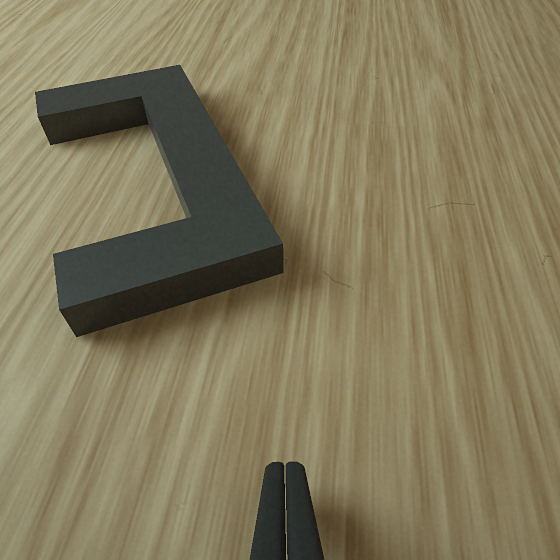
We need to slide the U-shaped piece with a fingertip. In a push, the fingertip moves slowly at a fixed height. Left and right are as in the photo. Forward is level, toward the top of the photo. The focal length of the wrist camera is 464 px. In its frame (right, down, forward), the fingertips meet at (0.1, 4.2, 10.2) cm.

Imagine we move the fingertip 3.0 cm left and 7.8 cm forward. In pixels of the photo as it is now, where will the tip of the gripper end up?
(190, 229)

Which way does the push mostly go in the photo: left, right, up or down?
up

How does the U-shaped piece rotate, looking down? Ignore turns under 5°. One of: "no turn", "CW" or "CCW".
no turn

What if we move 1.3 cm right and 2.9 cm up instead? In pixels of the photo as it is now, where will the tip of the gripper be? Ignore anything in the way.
(360, 416)

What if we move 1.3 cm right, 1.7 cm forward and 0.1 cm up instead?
(336, 401)

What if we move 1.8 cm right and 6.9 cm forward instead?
(341, 248)
